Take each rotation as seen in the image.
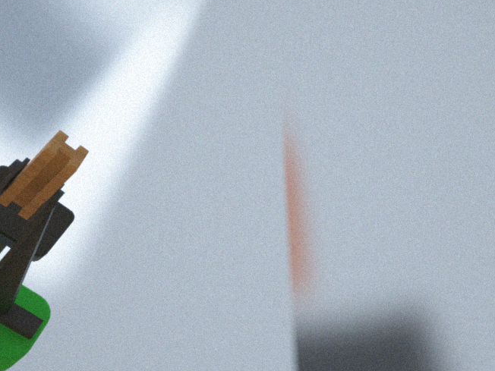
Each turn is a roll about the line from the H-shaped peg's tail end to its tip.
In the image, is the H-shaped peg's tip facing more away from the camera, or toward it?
Toward
